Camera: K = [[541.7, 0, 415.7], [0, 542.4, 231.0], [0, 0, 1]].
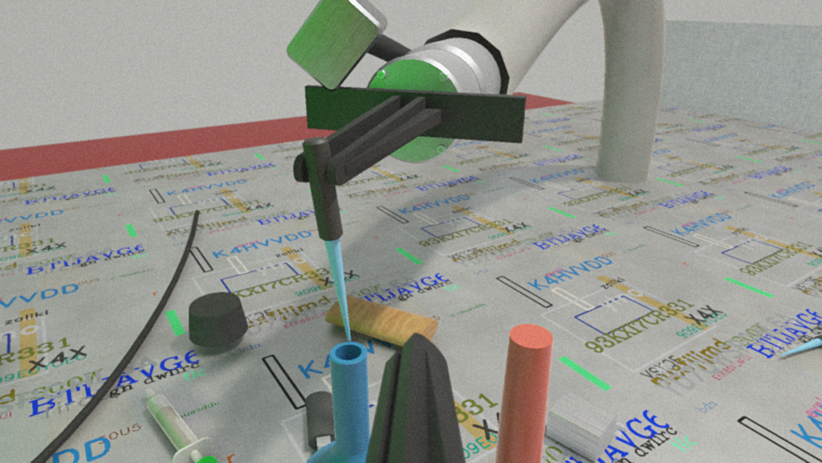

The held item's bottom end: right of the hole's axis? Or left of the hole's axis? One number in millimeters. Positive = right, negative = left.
0.5

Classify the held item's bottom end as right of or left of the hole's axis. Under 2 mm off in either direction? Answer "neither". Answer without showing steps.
neither

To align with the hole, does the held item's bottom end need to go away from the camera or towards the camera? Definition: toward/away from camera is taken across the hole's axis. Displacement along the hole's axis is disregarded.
Towards

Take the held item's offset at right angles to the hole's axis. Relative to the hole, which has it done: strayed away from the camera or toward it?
away

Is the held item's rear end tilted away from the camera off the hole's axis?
Yes

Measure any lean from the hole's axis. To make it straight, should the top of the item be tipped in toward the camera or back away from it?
It should be tipped 2.3 degrees in toward the camera.

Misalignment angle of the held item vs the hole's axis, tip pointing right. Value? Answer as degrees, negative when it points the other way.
5.9

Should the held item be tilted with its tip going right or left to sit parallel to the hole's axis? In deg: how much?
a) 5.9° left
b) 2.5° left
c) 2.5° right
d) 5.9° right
a
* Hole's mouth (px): (348, 352)
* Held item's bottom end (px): (349, 340)
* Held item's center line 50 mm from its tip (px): (328, 221)
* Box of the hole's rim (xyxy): [335, 344, 361, 360]
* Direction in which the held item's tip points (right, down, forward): [0.10, 0.92, 0.37]
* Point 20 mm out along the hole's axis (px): (346, 306)
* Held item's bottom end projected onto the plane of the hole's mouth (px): (349, 341)
